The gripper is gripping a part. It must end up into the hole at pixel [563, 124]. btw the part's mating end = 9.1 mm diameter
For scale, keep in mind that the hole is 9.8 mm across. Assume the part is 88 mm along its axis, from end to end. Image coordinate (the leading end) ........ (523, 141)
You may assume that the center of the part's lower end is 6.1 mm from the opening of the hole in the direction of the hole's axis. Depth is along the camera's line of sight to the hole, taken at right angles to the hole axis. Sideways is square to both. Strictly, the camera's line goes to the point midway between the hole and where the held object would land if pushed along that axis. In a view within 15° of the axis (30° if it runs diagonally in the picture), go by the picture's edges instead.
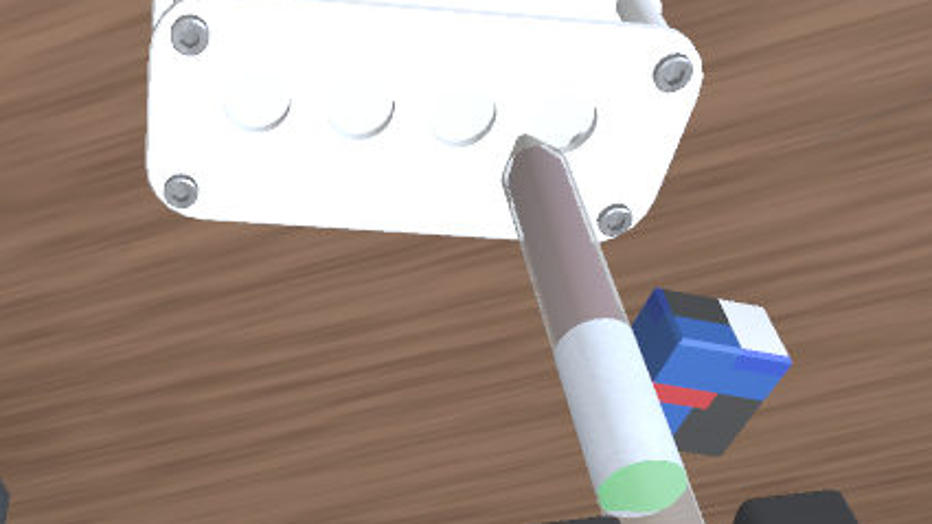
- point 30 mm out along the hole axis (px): (613, 245)
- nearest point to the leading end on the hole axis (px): (572, 146)
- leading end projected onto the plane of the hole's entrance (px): (515, 118)

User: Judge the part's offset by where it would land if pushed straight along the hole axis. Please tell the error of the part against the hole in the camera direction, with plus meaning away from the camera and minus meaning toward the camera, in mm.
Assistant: -4.4 mm

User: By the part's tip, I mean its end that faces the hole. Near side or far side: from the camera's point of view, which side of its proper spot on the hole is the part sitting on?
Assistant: Near side

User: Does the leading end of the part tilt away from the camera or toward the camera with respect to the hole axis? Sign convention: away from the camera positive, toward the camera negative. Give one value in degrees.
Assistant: -2

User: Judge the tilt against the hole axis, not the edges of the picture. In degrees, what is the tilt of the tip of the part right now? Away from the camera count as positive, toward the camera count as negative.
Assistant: -2°

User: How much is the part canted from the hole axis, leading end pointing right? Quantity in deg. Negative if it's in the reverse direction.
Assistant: 1

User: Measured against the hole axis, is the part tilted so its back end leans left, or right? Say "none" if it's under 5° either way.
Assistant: none
